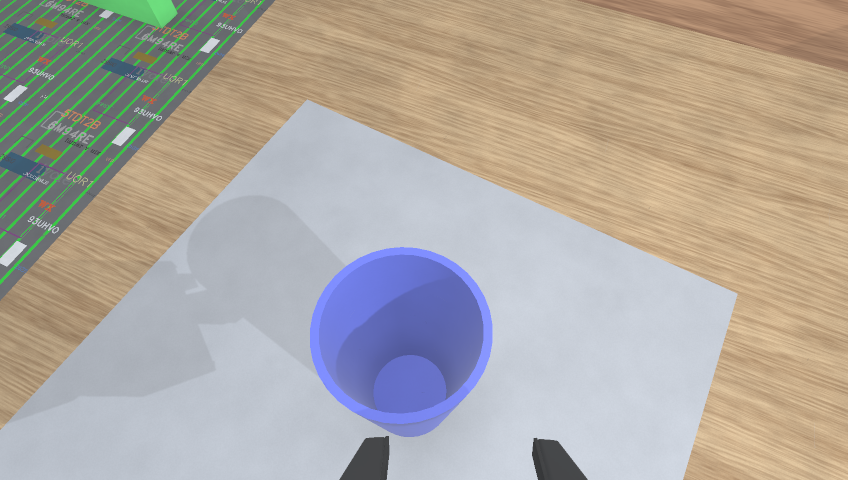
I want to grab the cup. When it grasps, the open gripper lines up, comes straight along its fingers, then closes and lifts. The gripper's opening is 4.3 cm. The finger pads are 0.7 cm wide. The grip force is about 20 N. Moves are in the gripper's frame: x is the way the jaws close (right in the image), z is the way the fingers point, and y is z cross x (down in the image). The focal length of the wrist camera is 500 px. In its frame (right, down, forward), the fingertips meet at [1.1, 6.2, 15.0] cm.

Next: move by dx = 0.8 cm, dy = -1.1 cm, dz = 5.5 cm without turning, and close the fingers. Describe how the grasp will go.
It's held firmly, and lifts cleanly.

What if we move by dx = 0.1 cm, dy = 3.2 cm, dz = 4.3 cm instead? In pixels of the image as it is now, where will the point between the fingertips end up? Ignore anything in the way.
[455, 427]

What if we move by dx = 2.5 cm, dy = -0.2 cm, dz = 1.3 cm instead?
[537, 412]

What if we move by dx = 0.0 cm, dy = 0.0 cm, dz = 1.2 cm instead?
[458, 417]
